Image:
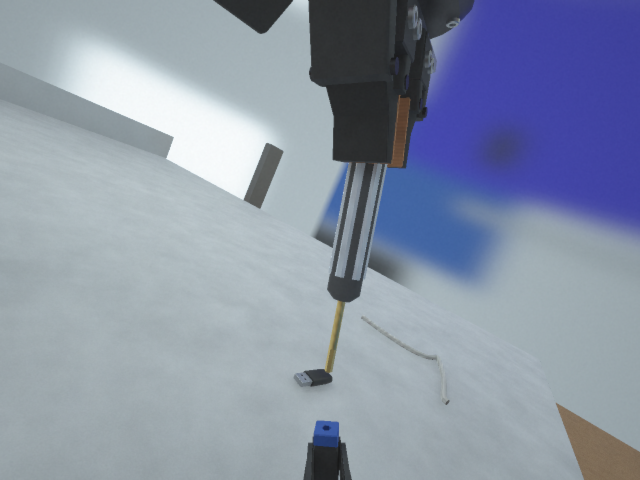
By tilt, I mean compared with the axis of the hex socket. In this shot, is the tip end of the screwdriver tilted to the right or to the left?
It's tilted to the left.

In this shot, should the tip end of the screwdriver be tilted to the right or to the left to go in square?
It should be tilted to the right.

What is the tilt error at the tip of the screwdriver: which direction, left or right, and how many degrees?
Left, 11°

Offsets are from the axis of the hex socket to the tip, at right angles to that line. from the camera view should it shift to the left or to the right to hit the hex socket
to the left

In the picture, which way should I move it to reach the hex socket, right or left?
left

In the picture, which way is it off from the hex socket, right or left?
right

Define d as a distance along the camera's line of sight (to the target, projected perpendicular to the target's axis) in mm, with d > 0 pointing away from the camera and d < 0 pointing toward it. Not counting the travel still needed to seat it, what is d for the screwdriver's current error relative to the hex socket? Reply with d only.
-6.6

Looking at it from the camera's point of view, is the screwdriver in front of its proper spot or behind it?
front
